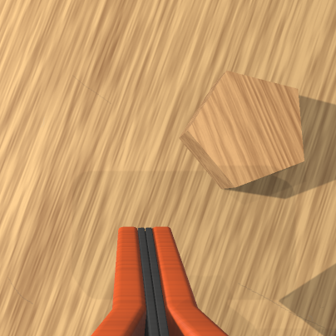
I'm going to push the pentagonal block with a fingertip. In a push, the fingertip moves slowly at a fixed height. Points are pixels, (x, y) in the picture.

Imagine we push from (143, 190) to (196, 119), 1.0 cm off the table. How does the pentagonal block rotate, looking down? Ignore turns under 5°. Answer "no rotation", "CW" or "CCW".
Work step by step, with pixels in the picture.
In the picture, it goes mostly up.
The center of mass is at (242, 131).
The push's line passes left of the center of mass.
Pushing up, left of the center of mass, turns it clockwise.
Answer: CW
